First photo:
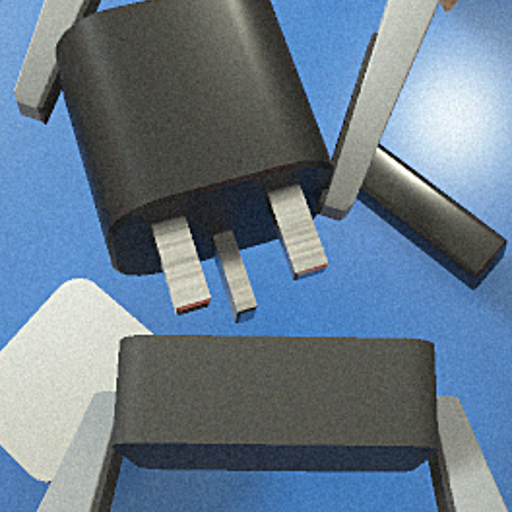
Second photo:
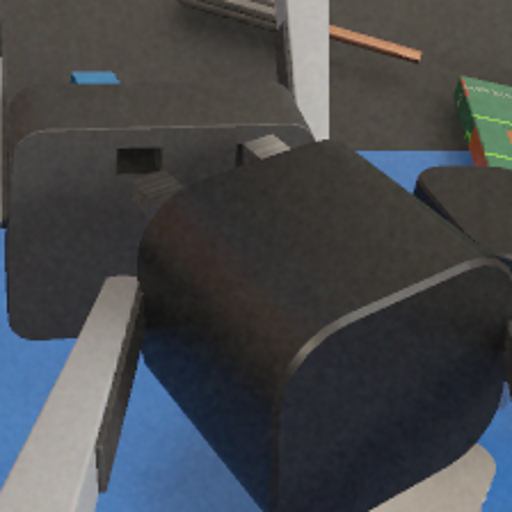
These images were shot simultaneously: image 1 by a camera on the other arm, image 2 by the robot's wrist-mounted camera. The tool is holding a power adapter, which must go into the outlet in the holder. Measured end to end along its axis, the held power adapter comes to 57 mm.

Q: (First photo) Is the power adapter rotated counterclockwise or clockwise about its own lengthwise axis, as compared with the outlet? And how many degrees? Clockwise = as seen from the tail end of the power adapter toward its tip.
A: Counterclockwise, 6°
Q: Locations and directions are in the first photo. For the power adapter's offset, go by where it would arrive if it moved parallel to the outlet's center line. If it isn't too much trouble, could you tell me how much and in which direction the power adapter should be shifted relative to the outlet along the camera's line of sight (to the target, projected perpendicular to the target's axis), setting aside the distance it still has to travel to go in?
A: 4.1 mm away from the camera
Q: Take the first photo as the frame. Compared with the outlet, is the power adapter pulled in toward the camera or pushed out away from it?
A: Pulled in
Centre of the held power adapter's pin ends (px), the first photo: (249, 305)
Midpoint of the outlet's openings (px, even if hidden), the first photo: (248, 355)
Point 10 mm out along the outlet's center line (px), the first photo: (249, 303)
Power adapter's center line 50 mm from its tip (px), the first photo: (174, 77)
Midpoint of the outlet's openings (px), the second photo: (195, 204)
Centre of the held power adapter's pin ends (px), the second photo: (204, 209)
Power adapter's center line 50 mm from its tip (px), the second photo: (371, 372)
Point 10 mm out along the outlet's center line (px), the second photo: (204, 233)
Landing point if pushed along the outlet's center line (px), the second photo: (195, 185)
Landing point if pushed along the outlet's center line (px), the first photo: (248, 350)
